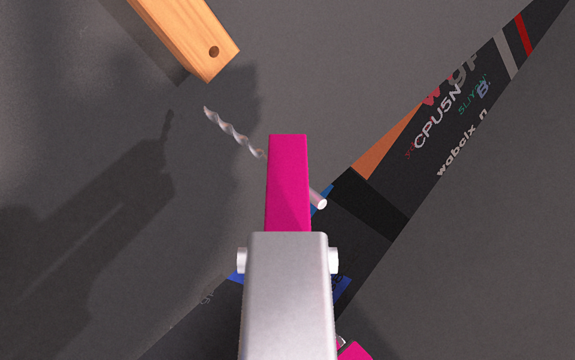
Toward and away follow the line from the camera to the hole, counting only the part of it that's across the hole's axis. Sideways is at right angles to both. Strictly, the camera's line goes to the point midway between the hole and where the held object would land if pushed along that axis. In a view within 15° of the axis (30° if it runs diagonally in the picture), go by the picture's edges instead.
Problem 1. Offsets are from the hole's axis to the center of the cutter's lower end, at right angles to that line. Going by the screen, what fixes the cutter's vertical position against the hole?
Bring it higher

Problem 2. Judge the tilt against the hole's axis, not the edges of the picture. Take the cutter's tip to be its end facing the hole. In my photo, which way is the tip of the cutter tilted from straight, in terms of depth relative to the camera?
Toward the camera

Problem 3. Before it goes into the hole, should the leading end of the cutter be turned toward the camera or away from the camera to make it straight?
away

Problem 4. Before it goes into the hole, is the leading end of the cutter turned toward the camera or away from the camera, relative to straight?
toward

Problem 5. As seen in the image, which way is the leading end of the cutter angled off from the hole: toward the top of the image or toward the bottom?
top

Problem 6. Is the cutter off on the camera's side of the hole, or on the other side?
the other side
